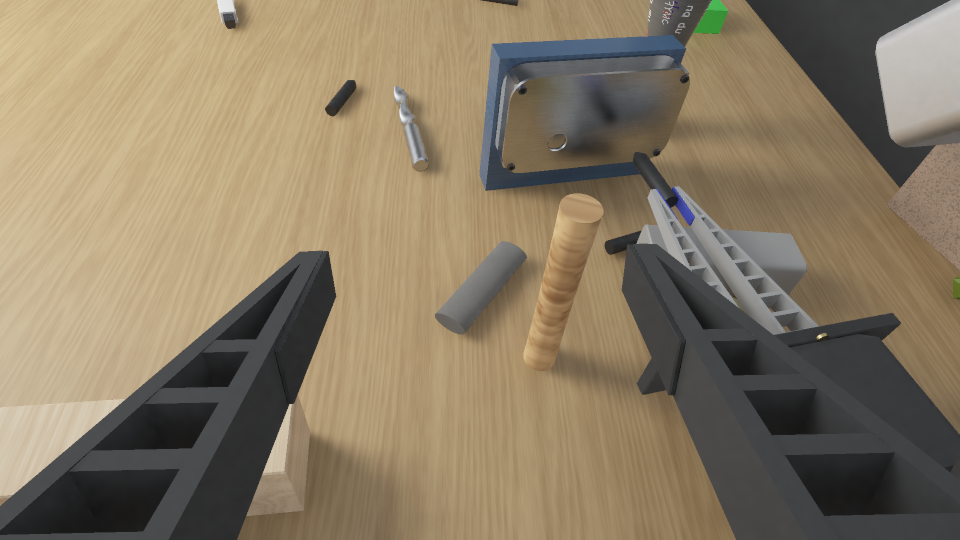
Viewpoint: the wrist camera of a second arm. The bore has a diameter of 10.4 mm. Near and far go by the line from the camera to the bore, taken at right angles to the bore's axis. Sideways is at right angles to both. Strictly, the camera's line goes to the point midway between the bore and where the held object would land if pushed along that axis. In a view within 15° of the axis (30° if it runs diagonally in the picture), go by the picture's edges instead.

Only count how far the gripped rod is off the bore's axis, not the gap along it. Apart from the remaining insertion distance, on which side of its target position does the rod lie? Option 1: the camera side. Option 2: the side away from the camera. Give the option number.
2

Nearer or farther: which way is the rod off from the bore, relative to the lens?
Farther

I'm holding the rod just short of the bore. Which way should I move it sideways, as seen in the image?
Left.

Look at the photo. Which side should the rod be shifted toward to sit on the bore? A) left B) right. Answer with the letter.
A
